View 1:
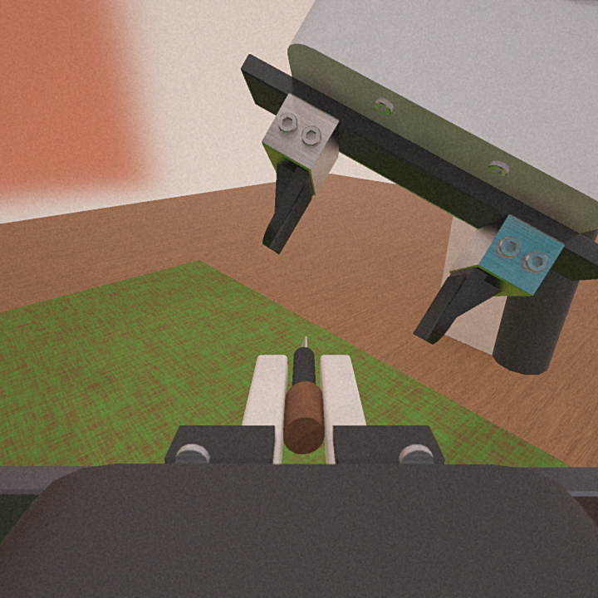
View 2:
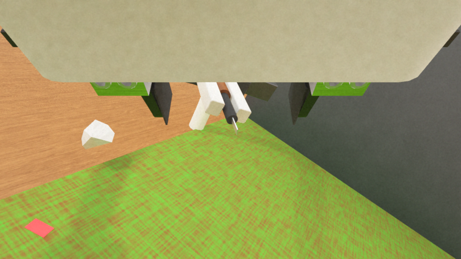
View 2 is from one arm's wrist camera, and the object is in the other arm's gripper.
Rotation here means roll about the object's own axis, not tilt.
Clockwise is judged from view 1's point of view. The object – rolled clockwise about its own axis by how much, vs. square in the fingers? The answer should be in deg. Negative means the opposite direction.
+24

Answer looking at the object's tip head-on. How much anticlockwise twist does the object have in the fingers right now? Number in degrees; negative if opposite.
+24

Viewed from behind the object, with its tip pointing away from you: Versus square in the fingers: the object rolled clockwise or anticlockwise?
clockwise

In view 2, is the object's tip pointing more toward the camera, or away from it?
toward

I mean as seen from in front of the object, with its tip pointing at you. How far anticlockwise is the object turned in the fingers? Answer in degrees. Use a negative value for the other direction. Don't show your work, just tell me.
+24
